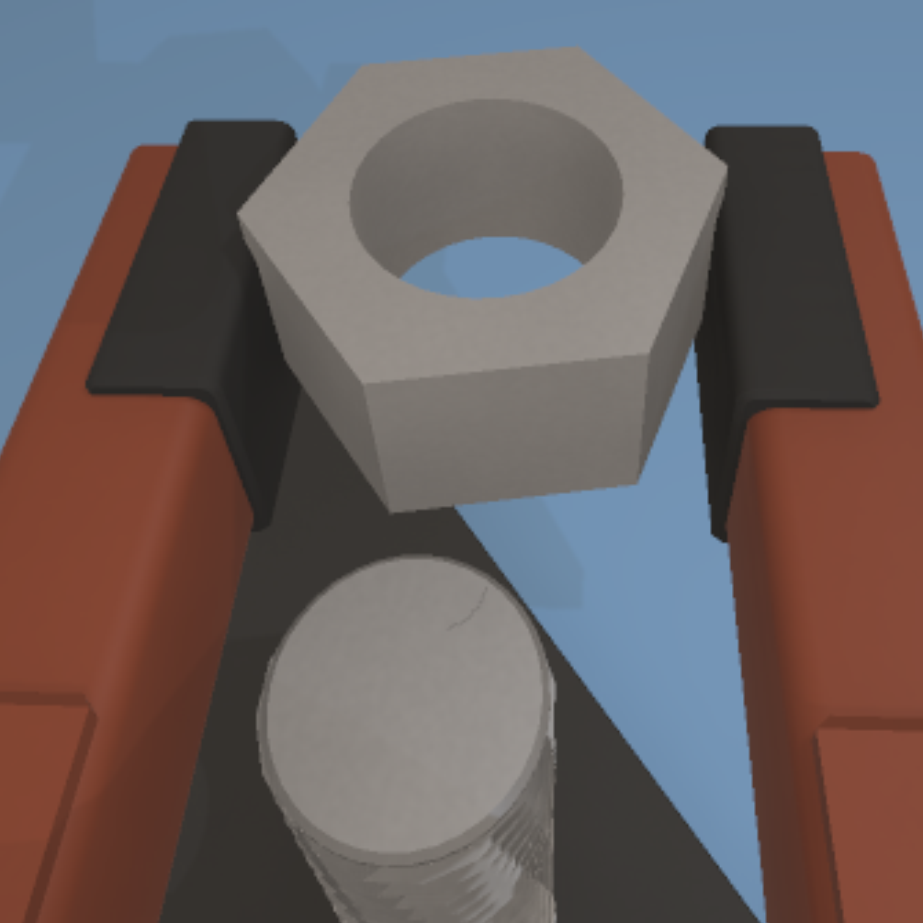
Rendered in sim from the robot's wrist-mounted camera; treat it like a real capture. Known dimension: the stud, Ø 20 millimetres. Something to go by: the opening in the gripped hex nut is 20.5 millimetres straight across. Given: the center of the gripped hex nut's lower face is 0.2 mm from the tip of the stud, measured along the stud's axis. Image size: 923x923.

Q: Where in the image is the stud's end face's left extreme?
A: [267, 717]

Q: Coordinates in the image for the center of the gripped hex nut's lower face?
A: [495, 327]

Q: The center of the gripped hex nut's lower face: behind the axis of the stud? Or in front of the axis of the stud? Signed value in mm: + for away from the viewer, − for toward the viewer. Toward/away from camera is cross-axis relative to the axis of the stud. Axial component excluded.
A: 27.9

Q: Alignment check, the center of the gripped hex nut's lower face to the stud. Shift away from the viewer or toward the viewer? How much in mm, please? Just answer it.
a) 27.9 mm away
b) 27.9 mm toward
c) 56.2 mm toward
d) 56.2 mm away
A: b

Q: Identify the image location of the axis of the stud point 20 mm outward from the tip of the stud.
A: [370, 551]

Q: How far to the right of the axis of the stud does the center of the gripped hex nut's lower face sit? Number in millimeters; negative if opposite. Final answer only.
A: 9.9

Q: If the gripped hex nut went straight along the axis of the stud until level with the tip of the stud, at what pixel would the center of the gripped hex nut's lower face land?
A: [495, 328]

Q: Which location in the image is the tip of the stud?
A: [405, 692]

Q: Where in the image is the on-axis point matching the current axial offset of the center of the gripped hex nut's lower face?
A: [405, 690]
